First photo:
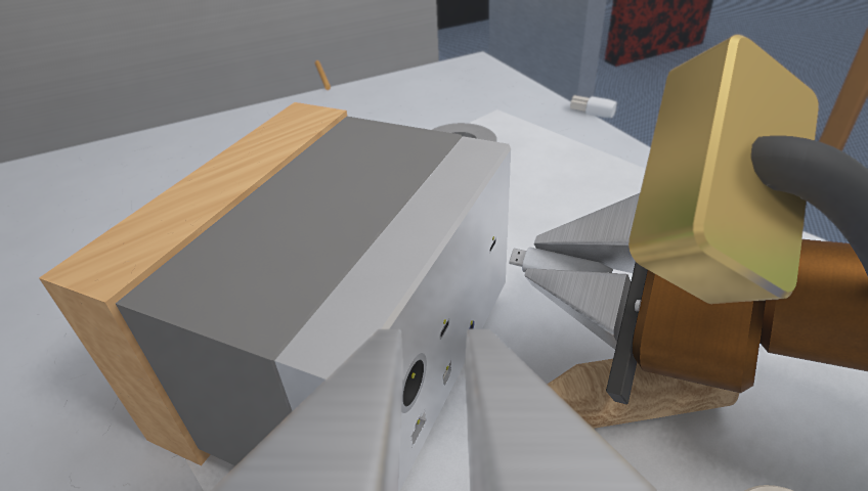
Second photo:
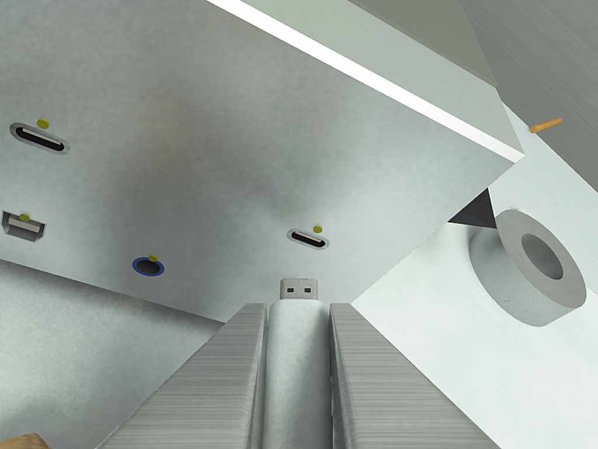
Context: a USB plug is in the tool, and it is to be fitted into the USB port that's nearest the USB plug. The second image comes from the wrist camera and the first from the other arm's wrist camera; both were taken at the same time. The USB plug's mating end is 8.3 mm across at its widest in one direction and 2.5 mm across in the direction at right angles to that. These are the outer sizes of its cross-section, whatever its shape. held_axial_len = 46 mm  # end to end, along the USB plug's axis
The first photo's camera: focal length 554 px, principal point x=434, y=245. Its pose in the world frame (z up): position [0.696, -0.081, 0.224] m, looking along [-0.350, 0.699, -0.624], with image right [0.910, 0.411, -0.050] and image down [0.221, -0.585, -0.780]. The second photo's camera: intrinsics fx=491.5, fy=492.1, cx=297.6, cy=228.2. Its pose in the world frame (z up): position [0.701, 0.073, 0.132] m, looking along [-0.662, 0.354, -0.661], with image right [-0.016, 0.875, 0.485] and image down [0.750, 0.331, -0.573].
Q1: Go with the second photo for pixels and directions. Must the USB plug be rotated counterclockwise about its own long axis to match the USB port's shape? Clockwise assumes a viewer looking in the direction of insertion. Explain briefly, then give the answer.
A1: Across its tip, its midline runs from x=280, y=280 to x=317, y=281
Matched to the USB port, that would run from x=282, y=275 to x=315, y=286
So it's rolled about 29° counterclockwise
Final answer: No
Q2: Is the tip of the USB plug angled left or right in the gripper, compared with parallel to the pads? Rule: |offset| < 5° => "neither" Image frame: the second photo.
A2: neither
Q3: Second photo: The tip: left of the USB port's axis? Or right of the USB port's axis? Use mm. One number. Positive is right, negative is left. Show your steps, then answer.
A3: Tip at x=299, y=281, USB port at x=308, y=239
Gap along the axis ≈ 9.4 mm
Pushed straight in, it lands at x=299, y=247
Its miss has a component of 8.6 px left
Scale that way ≈ 4.32 px/mm
Offset = 8.6 / 4.32 = 2.0 mm
Final answer: -2.0
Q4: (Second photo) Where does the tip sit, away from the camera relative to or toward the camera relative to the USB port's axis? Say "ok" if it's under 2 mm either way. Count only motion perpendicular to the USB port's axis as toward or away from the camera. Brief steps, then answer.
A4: The second photo: tip at x=299, y=281, USB port at x=308, y=239
The first photo: tip at x=511, y=255, USB port at x=492, y=245
Let g be the gap along the axis, d the offset away from the second photo's camera, and s the offset to the right in the second photo
s ≈ -2.0 mm
In the second photo it looks 9.2 mm out along the axis: 0.76 g + 0.65 d + 0.01 s = 9.2
In the first photo it looks 9.7 mm out along the axis: 0.97 g + 0.24 d + 0.09 s = 9.7
Solving: g = 9.4 mm, d = 3.2 mm
Final answer: Away
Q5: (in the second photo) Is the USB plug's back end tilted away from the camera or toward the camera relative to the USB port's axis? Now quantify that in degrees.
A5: 0°
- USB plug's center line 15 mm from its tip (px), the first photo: x=542, y=263
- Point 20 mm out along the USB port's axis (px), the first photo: x=533, y=254
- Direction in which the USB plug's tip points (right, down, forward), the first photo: [-0.91, -0.22, 0.35]
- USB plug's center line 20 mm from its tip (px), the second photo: x=298, y=365
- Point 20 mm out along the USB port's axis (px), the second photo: x=308, y=315
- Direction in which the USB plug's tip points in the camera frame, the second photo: [0.01, -0.75, 0.66]
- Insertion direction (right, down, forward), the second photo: [0.02, -0.75, 0.66]
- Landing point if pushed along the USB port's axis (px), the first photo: x=492, y=251
